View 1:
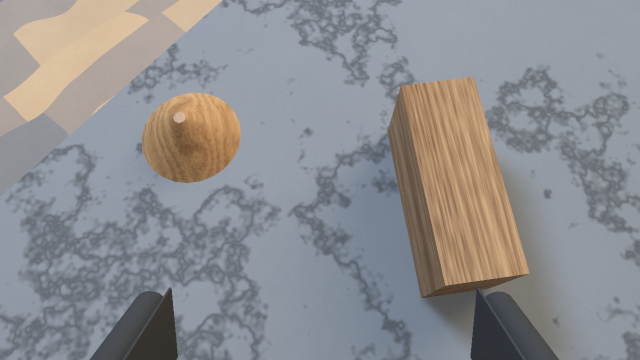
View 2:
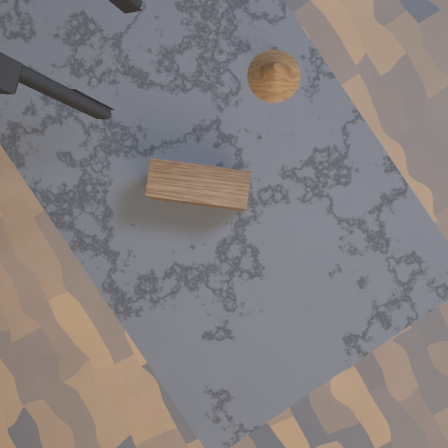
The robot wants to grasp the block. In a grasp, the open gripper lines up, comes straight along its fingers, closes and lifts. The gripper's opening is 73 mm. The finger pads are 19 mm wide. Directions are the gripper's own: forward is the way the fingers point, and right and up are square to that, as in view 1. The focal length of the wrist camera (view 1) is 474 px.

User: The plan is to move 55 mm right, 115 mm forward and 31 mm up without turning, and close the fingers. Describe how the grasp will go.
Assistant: The fingers miss it, and close on air.

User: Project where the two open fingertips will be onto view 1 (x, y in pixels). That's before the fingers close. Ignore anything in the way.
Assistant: [362, 124] and [521, 124]
